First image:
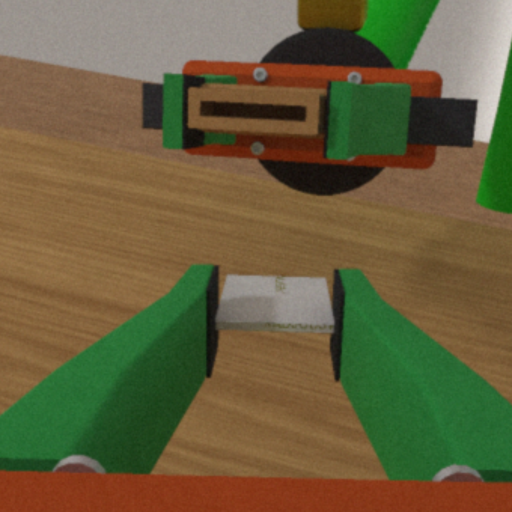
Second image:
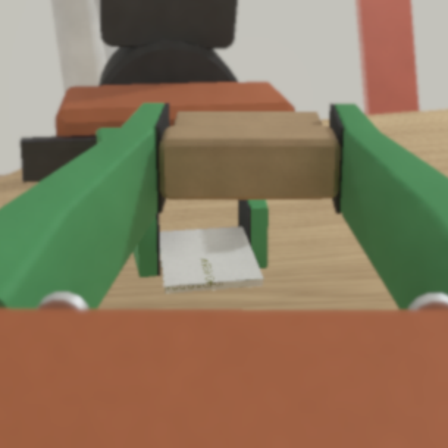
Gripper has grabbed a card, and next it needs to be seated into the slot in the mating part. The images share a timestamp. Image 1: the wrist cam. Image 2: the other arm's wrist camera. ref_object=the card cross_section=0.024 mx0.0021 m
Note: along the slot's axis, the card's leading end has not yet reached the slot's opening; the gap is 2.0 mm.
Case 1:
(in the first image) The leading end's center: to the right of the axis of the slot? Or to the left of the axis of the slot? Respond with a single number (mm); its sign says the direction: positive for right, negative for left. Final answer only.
+5.7
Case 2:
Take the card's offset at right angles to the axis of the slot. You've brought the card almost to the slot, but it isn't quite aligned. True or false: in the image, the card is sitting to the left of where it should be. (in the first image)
False
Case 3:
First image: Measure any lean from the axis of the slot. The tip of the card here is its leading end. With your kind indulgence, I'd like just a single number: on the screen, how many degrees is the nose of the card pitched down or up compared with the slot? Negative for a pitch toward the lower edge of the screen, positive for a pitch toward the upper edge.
+3°
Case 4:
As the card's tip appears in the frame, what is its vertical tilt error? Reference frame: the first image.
Tip tilted up
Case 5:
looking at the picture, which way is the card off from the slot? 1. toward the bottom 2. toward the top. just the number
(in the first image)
1
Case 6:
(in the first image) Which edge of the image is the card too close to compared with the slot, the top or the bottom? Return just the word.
bottom
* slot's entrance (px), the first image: (252, 111)
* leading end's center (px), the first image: (276, 280)
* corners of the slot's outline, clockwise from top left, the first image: (200, 100), (306, 106), (305, 122), (199, 116)
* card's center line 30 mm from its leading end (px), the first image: (274, 323)
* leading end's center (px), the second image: (214, 286)
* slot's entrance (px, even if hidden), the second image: (247, 131)
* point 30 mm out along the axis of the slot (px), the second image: (245, 95)
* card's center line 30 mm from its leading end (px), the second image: (201, 235)
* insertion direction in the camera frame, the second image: [0.02, 0.27, -0.96]
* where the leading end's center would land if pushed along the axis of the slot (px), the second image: (214, 290)
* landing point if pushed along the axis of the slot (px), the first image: (277, 278)
